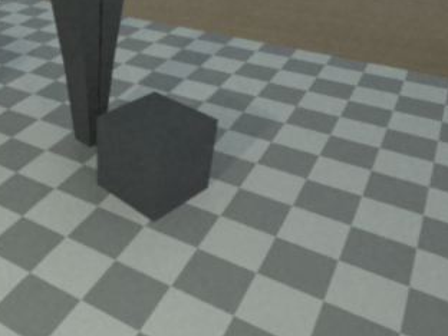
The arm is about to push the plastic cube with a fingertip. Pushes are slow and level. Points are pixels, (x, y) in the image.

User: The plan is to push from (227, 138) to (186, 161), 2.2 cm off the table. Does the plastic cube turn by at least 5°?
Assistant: Yes.
